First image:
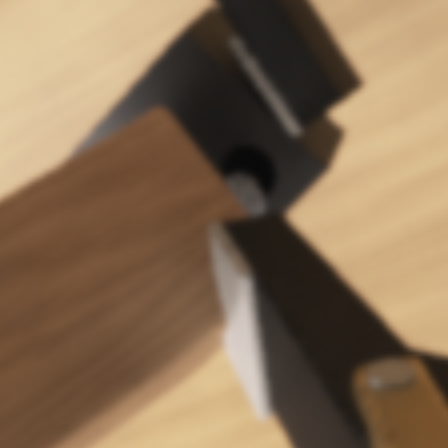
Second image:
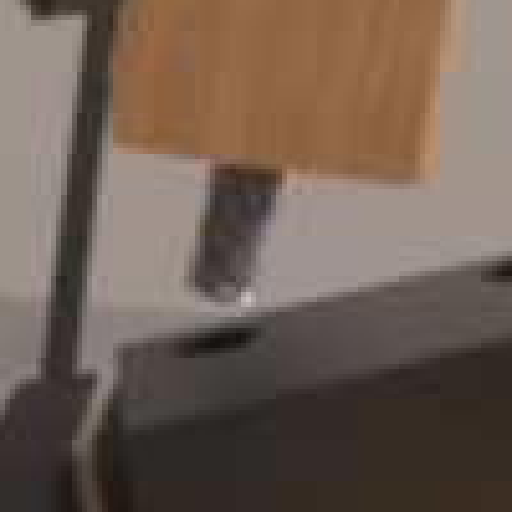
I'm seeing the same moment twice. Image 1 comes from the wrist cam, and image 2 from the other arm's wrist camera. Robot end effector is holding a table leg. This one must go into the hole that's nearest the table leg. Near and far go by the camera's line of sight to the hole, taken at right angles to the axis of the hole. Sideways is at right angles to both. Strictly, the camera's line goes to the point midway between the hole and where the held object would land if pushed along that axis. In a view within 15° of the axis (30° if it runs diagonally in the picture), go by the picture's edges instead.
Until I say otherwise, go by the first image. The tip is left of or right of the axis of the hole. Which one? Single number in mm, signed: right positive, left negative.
+1.3
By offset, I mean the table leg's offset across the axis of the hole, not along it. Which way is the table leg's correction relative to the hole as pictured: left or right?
Left
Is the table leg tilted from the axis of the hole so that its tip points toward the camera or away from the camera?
toward
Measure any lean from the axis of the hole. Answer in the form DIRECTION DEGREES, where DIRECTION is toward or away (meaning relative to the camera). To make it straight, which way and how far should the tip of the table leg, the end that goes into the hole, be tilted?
away 16.9
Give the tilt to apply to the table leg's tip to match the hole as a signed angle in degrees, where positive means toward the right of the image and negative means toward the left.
-16.5°
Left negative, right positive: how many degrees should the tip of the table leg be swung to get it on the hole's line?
-16.5°
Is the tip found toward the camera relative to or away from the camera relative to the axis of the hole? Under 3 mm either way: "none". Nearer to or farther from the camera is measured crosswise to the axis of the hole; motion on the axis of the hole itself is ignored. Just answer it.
none
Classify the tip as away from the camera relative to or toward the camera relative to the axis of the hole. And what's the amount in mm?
1.9 mm away
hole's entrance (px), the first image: (248, 173)
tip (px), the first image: (243, 197)
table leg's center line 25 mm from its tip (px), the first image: (148, 258)
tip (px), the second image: (221, 287)
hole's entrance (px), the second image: (214, 342)
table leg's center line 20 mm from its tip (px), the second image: (260, 105)
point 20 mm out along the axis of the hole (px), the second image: (185, 150)
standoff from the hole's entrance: 5.0 mm
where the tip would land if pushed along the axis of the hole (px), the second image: (228, 335)
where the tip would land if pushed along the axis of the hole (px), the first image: (249, 187)
